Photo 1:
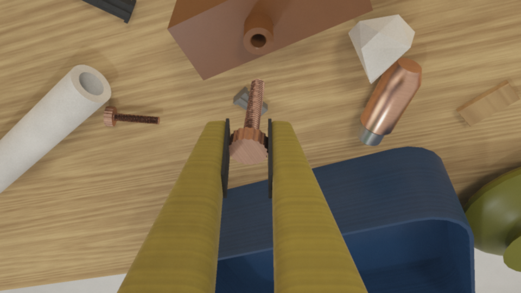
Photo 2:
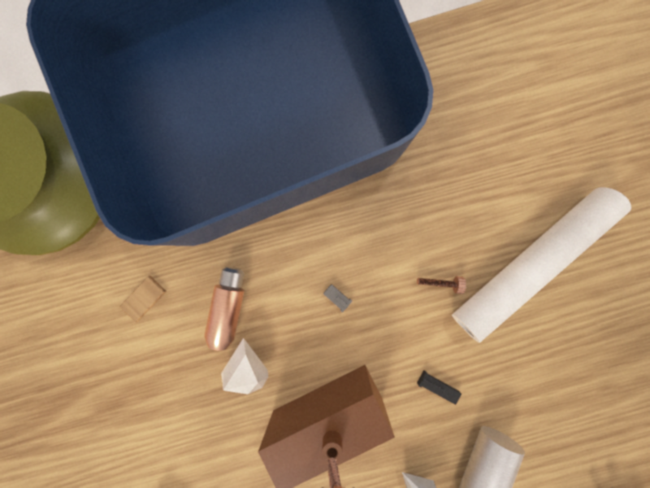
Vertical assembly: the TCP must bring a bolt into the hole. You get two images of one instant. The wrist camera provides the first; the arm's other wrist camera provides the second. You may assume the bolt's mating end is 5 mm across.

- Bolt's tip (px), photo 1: x=258, y=83
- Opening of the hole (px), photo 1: x=258, y=41
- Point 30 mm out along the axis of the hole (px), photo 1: x=257, y=92
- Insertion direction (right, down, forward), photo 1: [0.00, -0.71, 0.71]
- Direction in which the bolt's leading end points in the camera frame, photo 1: [0.09, -0.76, 0.65]
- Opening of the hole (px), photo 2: x=332, y=453
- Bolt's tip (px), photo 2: x=332, y=462
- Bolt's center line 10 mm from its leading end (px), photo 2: x=333, y=475
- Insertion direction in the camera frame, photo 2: [0.03, 0.01, 1.00]
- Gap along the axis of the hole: 17.1 mm
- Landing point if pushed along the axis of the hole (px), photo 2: x=332, y=441
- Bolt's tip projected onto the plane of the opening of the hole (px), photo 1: x=258, y=56
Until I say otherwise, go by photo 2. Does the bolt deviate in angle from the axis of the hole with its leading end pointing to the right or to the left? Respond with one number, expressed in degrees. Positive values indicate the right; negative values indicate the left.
-5.1
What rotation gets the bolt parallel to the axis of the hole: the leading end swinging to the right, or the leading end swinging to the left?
Right
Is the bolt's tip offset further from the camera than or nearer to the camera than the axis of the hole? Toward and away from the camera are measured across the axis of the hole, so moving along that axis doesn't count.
Nearer
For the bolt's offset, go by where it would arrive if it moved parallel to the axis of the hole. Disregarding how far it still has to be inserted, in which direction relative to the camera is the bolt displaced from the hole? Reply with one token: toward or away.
toward
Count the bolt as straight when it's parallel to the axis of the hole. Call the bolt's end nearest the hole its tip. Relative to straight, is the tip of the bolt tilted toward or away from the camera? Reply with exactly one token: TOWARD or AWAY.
AWAY
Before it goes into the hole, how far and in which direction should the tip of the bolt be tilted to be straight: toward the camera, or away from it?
4.5° toward the camera
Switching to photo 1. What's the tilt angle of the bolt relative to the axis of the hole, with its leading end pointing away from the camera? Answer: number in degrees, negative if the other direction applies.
-4.4
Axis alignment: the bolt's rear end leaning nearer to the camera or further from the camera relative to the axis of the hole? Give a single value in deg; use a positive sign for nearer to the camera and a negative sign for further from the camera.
-4.4
